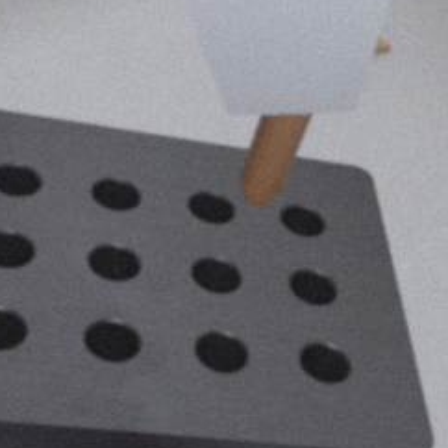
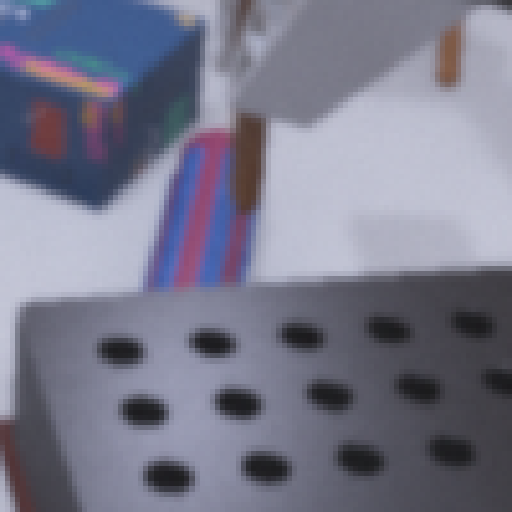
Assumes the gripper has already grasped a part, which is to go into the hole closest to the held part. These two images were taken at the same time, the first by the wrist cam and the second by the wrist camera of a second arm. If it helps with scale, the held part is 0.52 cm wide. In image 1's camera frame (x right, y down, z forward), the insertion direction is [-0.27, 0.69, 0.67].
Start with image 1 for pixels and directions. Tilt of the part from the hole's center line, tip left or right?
Left

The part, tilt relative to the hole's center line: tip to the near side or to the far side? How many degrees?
4° to the far side
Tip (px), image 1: (254, 198)
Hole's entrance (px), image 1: (221, 351)
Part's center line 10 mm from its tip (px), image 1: (278, 135)
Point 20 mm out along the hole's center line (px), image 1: (259, 241)
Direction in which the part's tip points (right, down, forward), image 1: [-0.30, 0.62, 0.72]
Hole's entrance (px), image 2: (212, 343)
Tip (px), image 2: (244, 211)
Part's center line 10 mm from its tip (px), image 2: (248, 149)
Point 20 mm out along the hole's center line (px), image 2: (226, 234)
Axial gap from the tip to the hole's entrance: 25.1 mm
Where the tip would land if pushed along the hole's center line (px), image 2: (226, 348)
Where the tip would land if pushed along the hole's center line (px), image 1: (207, 340)

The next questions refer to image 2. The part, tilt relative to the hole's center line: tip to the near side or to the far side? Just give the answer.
Near side

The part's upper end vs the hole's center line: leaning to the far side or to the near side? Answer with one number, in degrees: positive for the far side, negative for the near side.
4

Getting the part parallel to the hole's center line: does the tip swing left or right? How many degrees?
3° left
